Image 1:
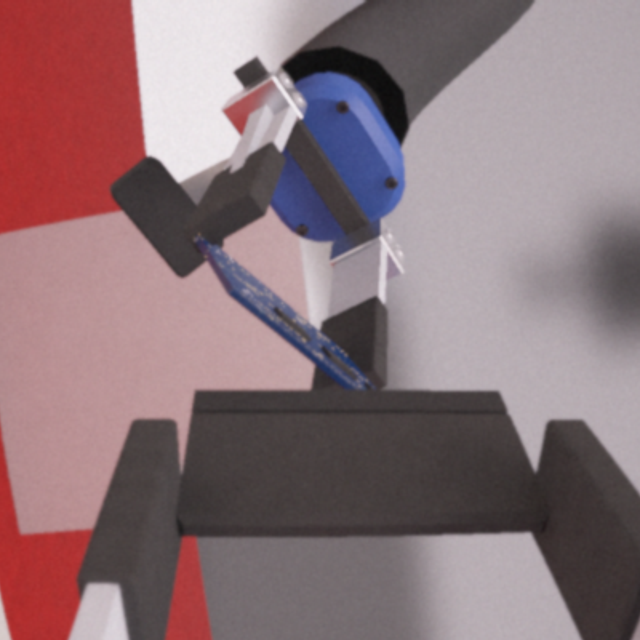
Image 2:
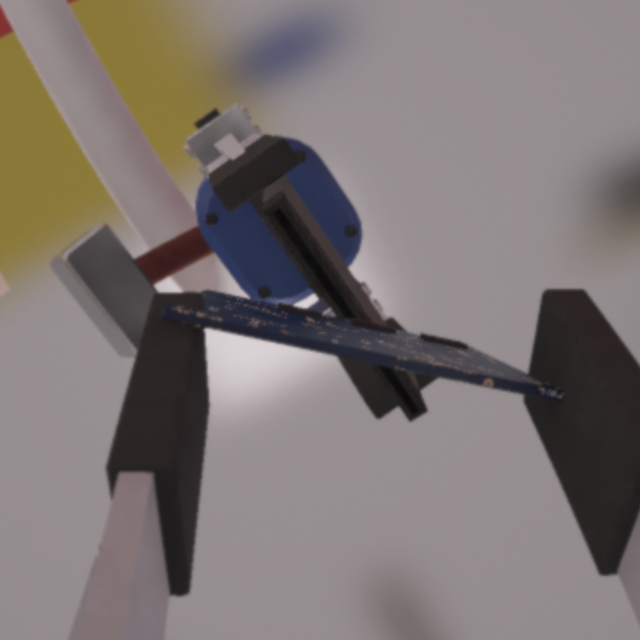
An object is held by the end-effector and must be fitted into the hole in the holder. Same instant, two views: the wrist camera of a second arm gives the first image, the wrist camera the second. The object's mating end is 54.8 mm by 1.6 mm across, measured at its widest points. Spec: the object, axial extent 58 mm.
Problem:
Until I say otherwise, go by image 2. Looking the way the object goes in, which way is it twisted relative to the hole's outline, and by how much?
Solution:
Counterclockwise, 44°
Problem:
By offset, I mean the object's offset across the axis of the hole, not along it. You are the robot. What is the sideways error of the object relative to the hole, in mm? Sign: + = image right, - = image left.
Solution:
-2.7 mm
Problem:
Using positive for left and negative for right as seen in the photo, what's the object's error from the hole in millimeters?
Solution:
+2.7 mm
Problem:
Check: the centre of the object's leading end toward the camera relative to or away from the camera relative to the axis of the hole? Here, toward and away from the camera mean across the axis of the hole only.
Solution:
Toward
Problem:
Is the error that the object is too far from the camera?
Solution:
No
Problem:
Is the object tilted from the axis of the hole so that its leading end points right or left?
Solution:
Left
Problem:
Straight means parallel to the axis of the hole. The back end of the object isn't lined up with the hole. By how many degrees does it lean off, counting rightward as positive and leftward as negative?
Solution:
+3°
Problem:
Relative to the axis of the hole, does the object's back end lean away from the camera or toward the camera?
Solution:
Toward
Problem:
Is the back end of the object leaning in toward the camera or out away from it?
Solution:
toward
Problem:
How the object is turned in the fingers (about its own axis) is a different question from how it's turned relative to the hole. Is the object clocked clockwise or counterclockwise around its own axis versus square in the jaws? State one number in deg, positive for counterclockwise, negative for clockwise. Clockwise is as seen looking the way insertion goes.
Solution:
-13
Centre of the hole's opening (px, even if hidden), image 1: (349, 399)
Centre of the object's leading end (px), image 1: (336, 377)
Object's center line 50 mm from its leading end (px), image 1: (276, 301)
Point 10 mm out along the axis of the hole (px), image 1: (345, 371)
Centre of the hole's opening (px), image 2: (350, 317)
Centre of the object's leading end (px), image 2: (338, 321)
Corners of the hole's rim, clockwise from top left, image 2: (272, 214), (281, 209), (419, 409), (411, 414)
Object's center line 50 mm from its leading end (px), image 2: (362, 349)
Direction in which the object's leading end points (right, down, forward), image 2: [0.01, -0.04, 1.00]
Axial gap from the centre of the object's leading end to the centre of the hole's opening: 4.4 mm
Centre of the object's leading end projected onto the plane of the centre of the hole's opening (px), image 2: (336, 314)
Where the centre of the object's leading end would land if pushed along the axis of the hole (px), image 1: (338, 390)
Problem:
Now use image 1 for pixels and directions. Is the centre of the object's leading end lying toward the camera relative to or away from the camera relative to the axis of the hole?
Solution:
Toward
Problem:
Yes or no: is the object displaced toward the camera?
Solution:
Yes
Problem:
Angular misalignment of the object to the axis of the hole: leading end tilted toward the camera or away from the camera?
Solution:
Toward
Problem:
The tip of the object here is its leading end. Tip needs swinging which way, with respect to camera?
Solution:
Away from the camera.
